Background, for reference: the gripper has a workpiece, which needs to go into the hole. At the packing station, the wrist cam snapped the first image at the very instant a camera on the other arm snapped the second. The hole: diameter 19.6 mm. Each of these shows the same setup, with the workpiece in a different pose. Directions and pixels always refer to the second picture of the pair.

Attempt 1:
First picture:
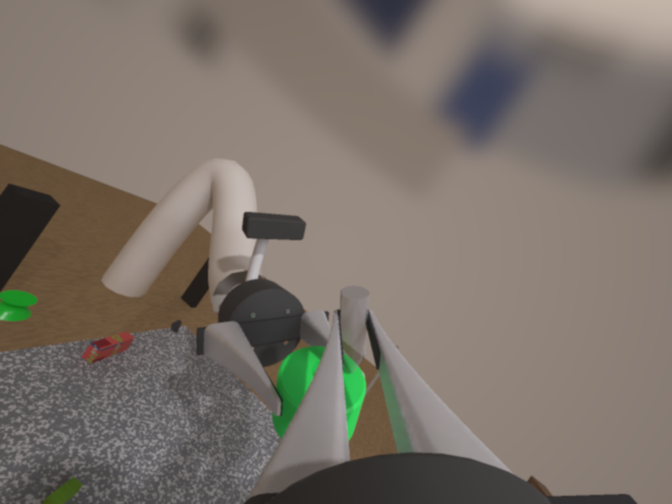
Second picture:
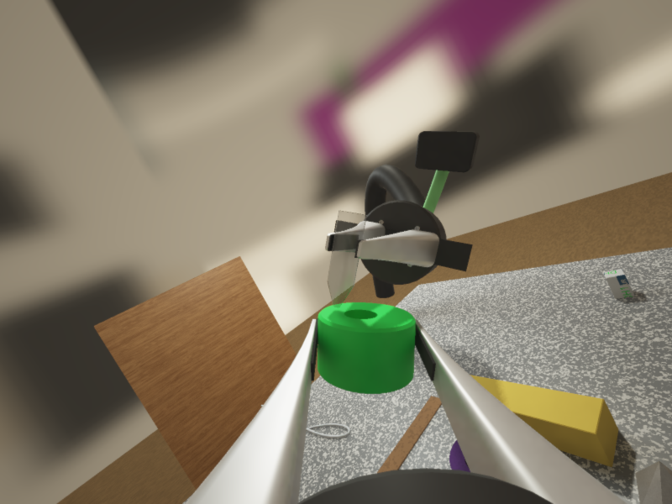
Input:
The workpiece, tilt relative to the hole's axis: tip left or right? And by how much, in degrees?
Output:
left, 9 deg

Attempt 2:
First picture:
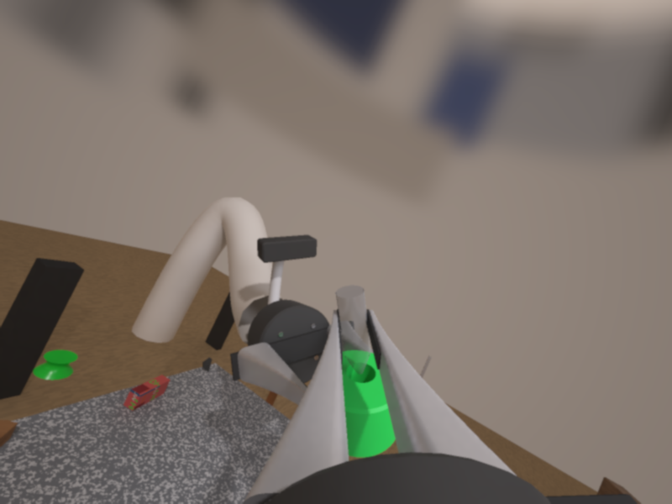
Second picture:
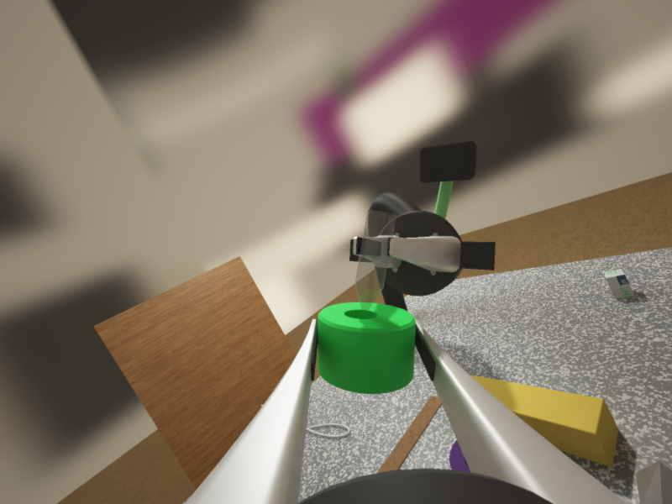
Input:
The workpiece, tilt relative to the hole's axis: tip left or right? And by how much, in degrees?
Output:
left, 8 deg

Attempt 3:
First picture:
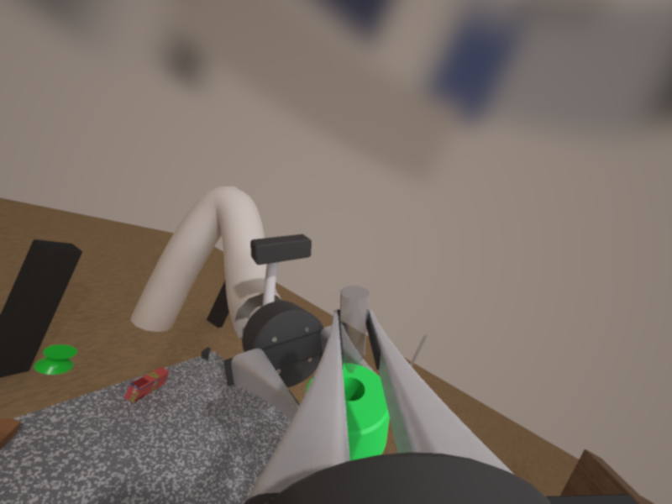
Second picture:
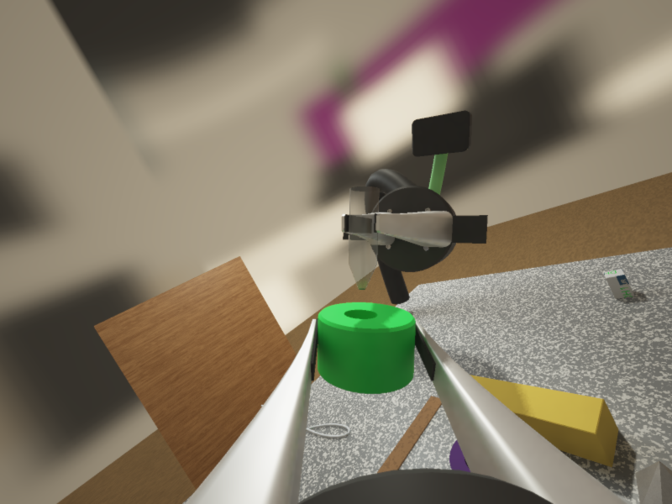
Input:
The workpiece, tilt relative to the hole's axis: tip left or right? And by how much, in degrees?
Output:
0 deg

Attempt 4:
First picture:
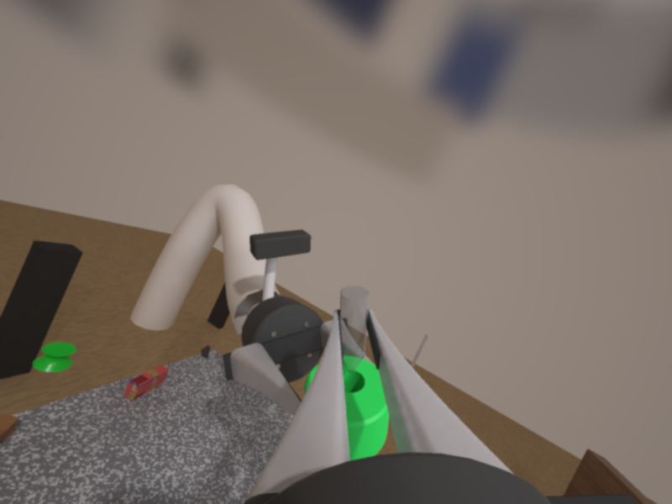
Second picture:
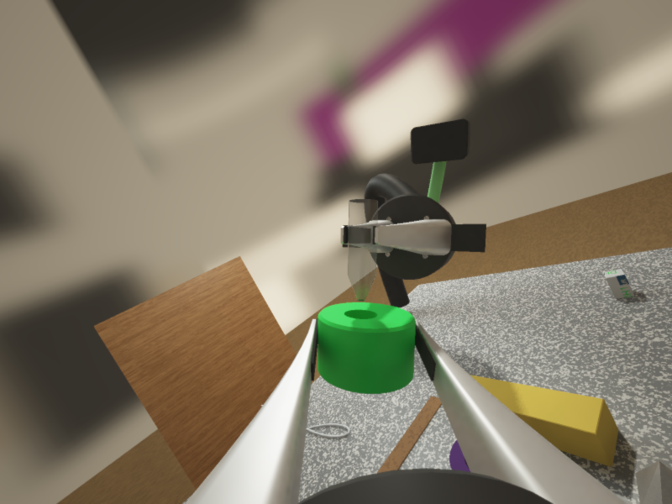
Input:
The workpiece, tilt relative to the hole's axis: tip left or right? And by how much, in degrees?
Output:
0 deg
